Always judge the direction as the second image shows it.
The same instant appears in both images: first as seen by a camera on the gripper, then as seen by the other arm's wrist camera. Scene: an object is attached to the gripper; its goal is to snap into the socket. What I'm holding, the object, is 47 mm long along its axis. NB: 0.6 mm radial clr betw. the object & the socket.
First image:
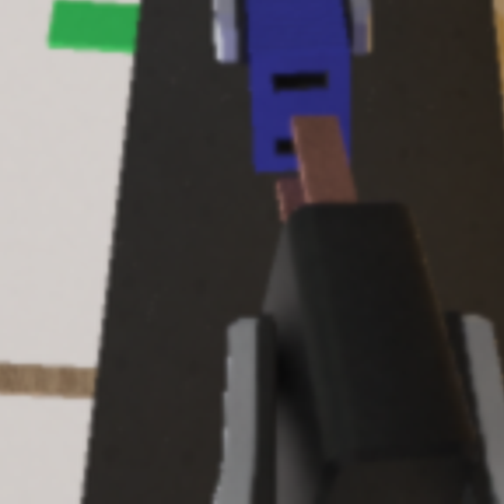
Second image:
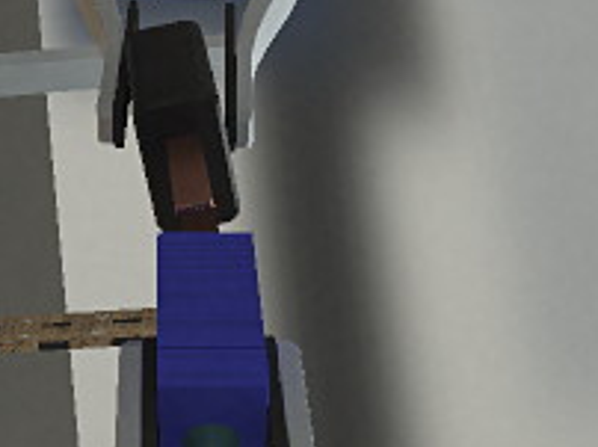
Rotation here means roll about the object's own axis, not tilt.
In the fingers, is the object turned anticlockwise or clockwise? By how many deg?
Anticlockwise, 11 degrees
